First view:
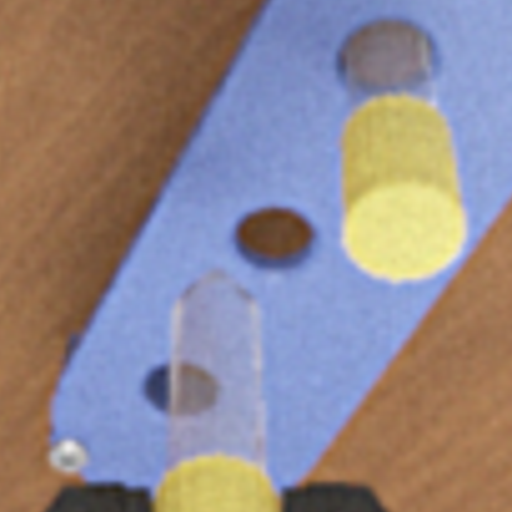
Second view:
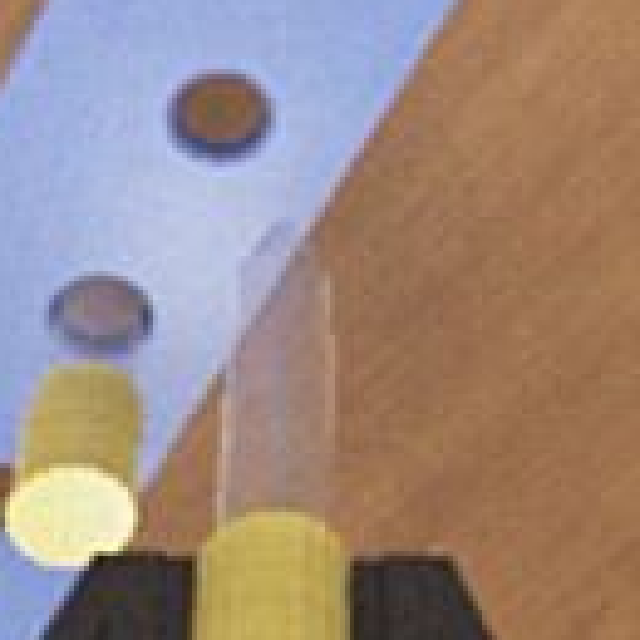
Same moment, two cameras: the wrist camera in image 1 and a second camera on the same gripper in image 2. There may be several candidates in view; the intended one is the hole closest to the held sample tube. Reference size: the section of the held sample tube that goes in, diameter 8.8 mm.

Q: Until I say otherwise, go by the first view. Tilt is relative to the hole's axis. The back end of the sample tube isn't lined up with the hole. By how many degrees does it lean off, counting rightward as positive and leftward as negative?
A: +2°
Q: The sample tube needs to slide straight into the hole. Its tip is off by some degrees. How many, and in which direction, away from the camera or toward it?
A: 8 degrees, away from the camera.
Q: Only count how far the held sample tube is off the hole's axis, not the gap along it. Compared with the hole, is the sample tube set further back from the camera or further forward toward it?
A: Further forward
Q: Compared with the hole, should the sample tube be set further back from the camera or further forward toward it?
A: Further back
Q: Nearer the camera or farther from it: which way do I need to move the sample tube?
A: Farther from it.
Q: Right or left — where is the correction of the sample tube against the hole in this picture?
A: Right
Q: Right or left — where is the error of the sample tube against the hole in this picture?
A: Left
